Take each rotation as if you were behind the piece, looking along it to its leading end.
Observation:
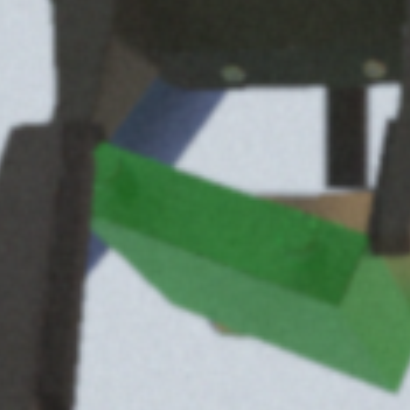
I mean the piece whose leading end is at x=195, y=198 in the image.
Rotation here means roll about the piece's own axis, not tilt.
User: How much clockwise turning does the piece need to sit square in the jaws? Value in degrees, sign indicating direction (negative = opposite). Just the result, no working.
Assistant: 19.3

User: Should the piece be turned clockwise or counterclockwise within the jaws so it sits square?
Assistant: clockwise
